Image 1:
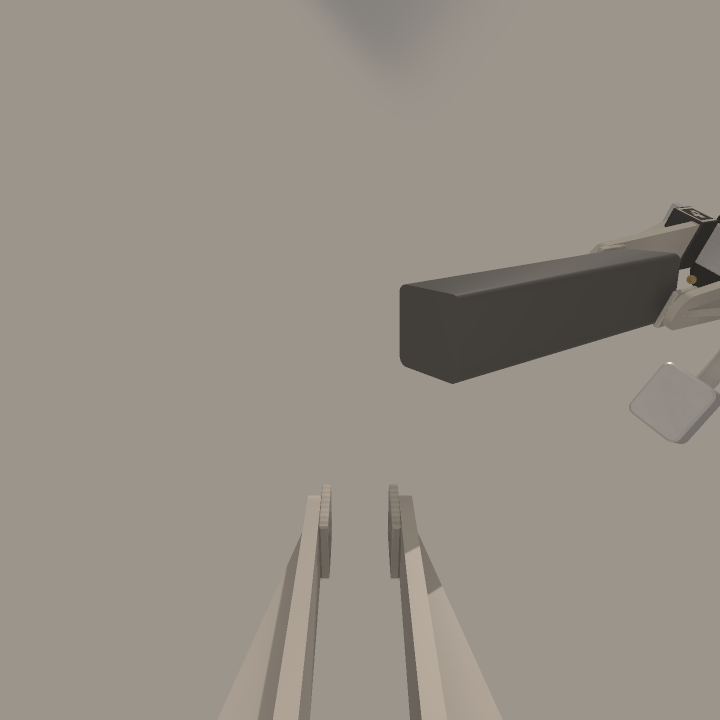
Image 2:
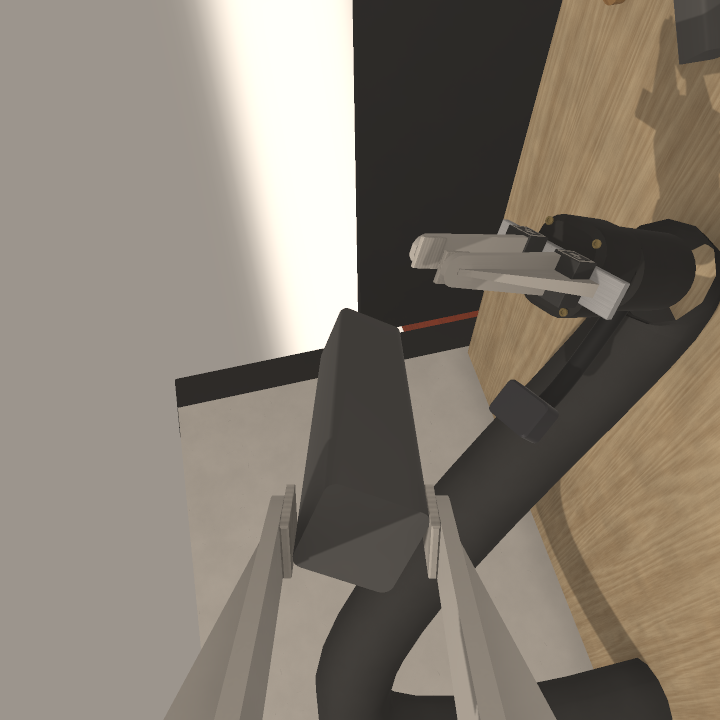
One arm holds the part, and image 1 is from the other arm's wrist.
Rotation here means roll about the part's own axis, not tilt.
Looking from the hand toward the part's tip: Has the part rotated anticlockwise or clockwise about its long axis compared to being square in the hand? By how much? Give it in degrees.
23 deg clockwise

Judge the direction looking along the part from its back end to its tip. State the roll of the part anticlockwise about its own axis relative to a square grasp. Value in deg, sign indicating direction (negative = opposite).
-23

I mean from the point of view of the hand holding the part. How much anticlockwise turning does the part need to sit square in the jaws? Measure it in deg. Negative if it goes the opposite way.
+23

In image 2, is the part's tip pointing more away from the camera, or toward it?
Away

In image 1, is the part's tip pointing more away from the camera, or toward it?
Toward
